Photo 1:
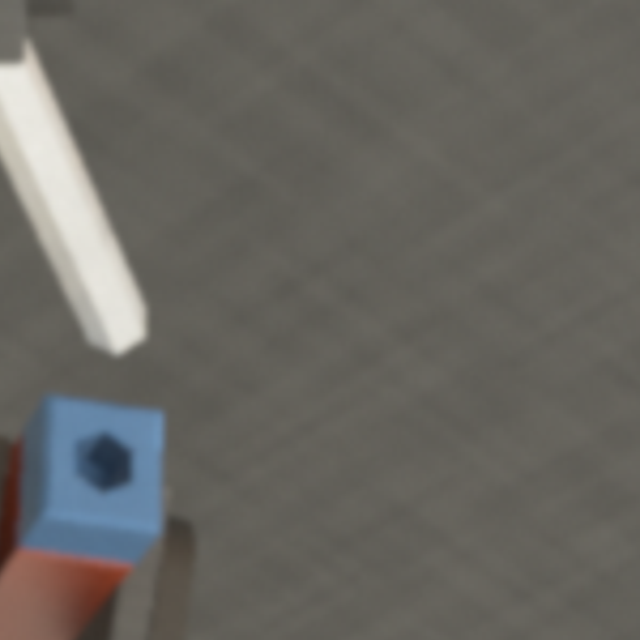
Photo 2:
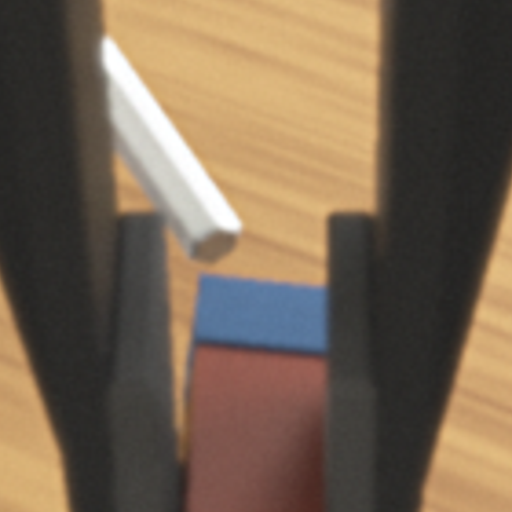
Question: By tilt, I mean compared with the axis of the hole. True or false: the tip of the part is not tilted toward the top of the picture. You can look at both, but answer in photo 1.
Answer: True
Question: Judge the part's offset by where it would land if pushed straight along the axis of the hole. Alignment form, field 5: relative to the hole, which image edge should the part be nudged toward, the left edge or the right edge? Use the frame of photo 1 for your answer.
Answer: Right edge
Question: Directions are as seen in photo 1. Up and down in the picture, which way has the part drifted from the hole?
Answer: Up
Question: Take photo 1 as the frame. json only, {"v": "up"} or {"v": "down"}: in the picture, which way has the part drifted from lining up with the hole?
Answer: {"v": "up"}
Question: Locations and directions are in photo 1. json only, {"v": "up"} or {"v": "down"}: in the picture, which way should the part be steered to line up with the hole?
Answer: {"v": "down"}
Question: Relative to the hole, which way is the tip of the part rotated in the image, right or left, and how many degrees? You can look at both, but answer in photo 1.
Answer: Right, 28 degrees
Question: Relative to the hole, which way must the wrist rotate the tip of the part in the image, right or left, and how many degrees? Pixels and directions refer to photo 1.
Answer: Left, 28 degrees
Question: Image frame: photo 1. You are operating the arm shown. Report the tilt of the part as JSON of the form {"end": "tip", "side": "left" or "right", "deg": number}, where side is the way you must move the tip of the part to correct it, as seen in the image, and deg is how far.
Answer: {"end": "tip", "side": "left", "deg": 28}
